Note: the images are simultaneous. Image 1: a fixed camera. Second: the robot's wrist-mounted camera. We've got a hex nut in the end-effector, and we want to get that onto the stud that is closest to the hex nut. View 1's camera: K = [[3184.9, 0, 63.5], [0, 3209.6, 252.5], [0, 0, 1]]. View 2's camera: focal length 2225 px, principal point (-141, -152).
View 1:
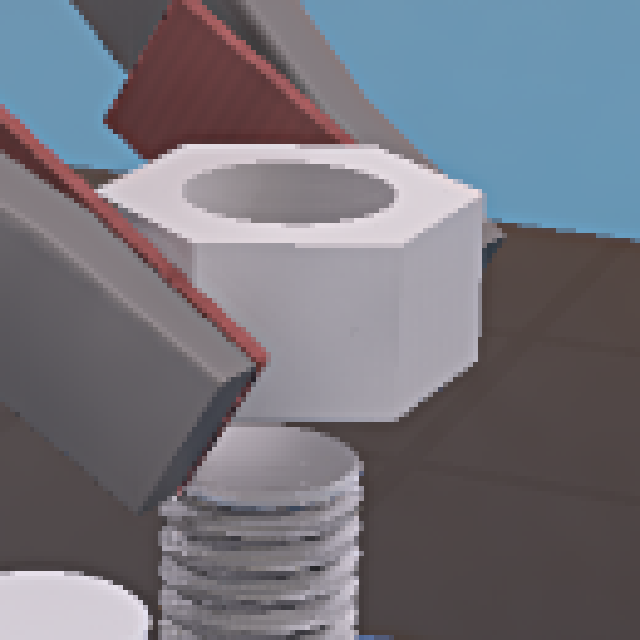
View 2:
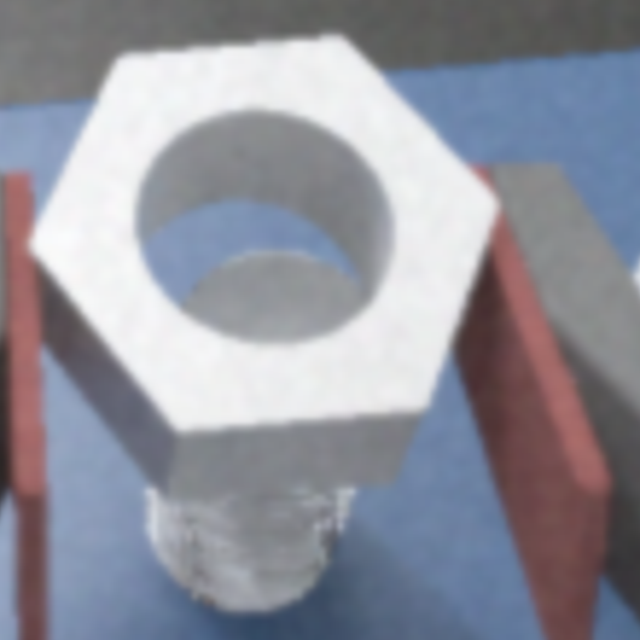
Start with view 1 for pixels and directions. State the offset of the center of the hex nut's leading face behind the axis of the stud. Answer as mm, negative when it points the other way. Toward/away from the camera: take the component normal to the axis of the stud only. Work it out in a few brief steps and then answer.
View 1: leading end at (284, 362), stud at (261, 457)
View 2: leading end at (246, 310), stud at (283, 348)
Let g be the gap along the axis, d the offset away from view 1's camera, and s the offset to the right in view 1
s ≈ 1.6 mm
In view 1 it looks 7.3 mm out along the axis: 0.93 g + 0.37 d = 7.3
In view 2 it looks 1.7 mm out along the axis: 0.4 g - 0.7 d + 0.59 s = 1.7
Solving: g = 6.7 mm, d = 2.8 mm
Answer: +2.8
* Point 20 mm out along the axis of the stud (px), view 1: (266, 206)
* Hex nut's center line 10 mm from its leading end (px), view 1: (287, 237)
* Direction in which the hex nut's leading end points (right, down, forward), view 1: [0.00, 0.95, 0.31]
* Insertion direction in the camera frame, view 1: [0.00, 0.95, 0.31]
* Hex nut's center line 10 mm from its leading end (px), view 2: (259, 247)
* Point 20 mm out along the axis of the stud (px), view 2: (314, 224)
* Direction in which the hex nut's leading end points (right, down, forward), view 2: [0.06, 0.57, 0.82]
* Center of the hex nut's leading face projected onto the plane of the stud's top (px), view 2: (238, 349)
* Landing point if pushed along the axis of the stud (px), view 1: (282, 445)
